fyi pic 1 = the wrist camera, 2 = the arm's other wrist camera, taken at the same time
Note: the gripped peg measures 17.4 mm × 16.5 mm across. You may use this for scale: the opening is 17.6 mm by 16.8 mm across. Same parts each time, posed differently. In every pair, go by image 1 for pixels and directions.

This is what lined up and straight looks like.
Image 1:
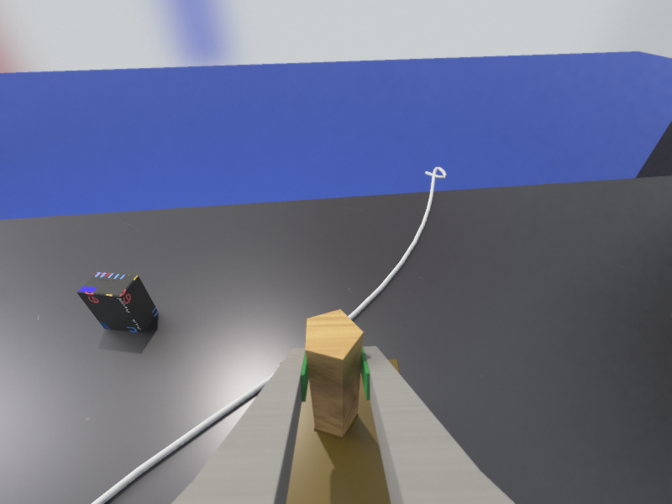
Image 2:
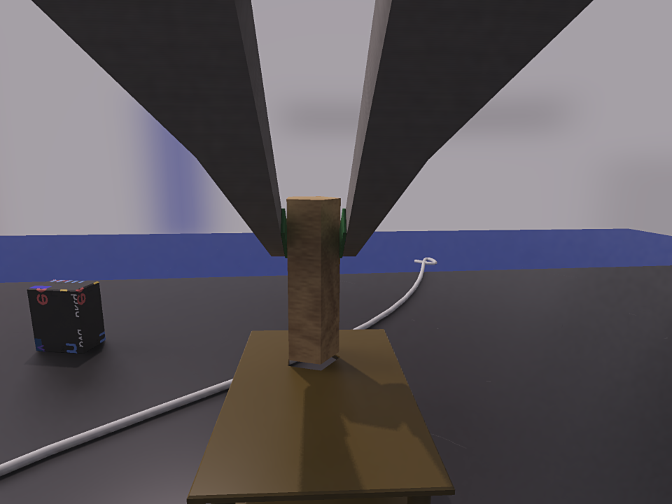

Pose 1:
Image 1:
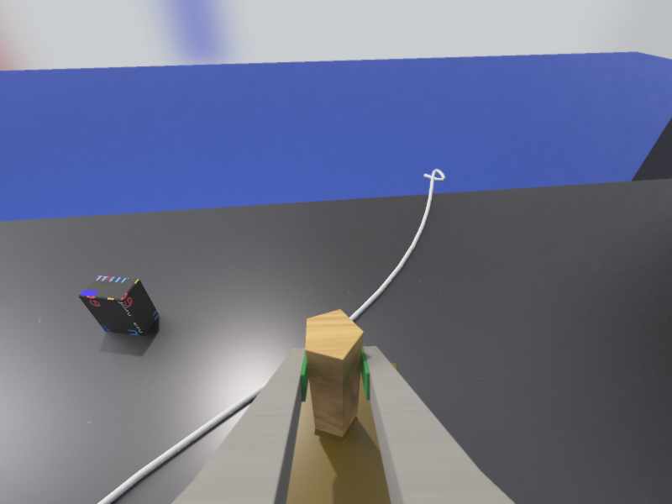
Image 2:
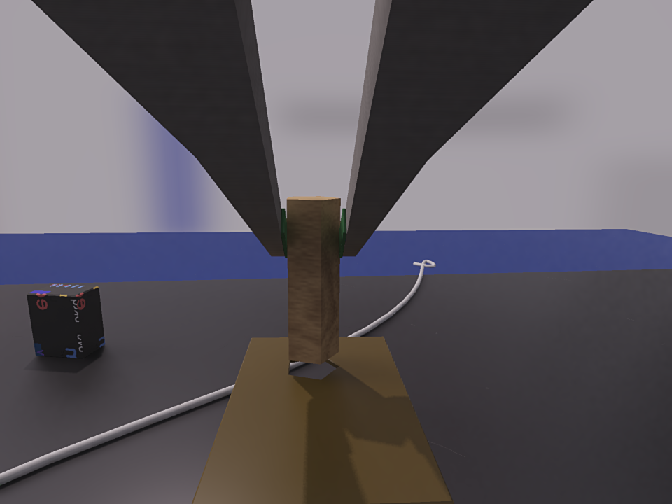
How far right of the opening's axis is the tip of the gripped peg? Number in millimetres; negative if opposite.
0

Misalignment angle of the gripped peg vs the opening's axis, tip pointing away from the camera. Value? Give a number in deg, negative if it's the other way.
0

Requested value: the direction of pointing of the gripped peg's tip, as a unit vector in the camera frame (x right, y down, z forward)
[0.01, 0.77, 0.64]

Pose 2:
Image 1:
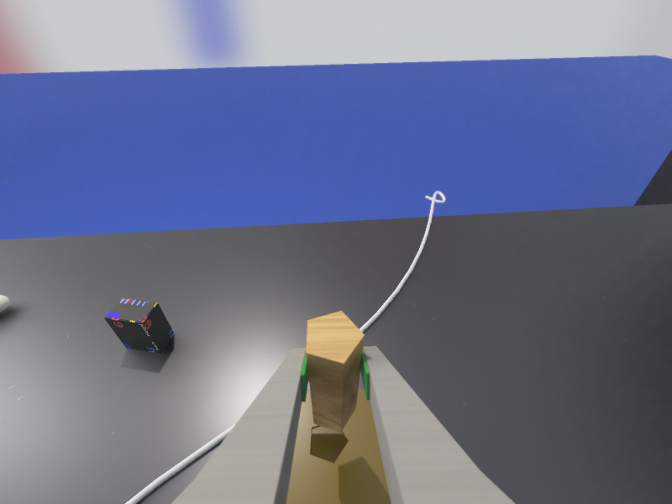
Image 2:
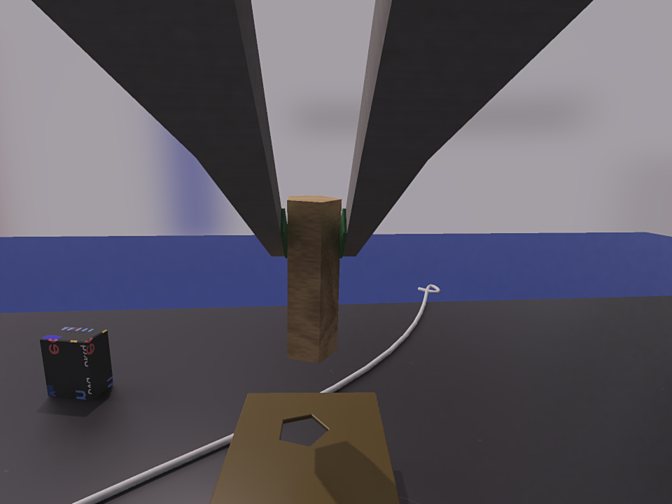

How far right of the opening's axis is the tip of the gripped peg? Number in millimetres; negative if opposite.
3

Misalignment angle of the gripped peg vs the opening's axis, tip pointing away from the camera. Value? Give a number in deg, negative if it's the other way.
3

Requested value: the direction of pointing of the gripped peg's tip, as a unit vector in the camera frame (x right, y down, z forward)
[-0.01, 0.73, 0.68]
